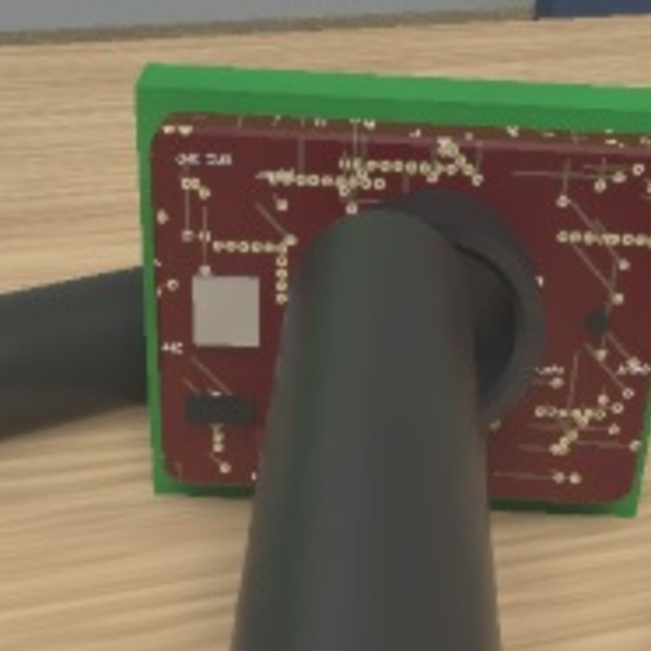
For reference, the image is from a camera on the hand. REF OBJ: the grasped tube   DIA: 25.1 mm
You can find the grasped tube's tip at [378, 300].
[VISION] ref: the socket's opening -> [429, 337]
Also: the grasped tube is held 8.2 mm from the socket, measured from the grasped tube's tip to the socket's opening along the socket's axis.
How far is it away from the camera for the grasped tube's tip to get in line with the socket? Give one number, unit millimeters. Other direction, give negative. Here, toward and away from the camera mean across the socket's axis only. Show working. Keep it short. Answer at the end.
Leading end at [378, 300], socket at [429, 337]
Gap along the axis ≈ 8.2 mm
Pushed straight in, it lands at [379, 278]
Its miss has a component of 59.0 px towards the camera
Scale that way ≈ 6.65 px/mm
Offset = 59.0 / 6.65 = 8.9 mm
Answer: 8.9
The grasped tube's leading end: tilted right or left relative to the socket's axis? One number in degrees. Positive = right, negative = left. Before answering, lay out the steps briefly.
Leading end at [378, 300]
50 mm back along its center line: [372, 471]
If it were straight, that would be at [372, 471]
The difference has a component of 0.0 px left
At about 8.92 px/mm, that's 0.0 / 8.92 = 0.0 mm
Its tail end leans asin(0.0 / 50) = 0° that way
Answer: 0
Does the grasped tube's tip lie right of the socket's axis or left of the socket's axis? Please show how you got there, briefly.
Leading end at [378, 300], socket at [429, 337]
Gap along the axis ≈ 8.2 mm
Pushed straight in, it lands at [379, 278]
Its miss has a component of 50.3 px left
Scale that way ≈ 6.9 px/mm
Offset = 50.3 / 6.9 = 7.3 mm
Answer: left
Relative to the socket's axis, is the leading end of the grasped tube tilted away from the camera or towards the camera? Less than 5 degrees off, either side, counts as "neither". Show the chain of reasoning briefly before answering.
Leading end at [378, 300]
50 mm back along its center line: [372, 471]
If it were straight, that would be at [372, 471]
The difference has a component of 0.0 px towards the camera
At about 8.01 px/mm, that's 0.0 / 8.01 = 0.0 mm
Its tail end leans asin(0.0 / 50) = 0° that way
Answer: neither
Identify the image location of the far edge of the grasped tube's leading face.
[379, 385]
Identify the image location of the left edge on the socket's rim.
[342, 338]
